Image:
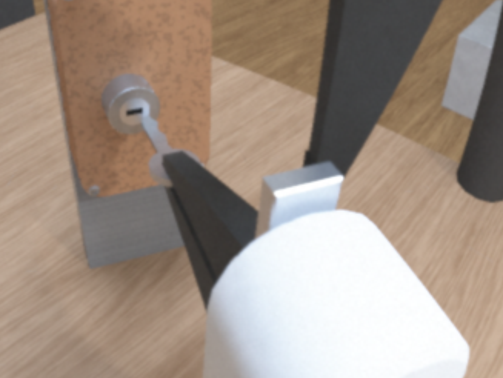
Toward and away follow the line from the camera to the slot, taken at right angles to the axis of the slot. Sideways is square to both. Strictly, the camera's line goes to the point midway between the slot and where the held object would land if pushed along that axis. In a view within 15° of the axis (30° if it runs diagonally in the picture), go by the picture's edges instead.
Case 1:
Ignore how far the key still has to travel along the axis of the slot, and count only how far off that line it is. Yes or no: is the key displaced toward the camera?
No
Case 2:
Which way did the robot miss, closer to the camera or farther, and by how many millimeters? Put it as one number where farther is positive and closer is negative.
+6 mm
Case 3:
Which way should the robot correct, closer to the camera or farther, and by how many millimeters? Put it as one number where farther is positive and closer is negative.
-6 mm
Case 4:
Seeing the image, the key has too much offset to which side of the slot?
The right
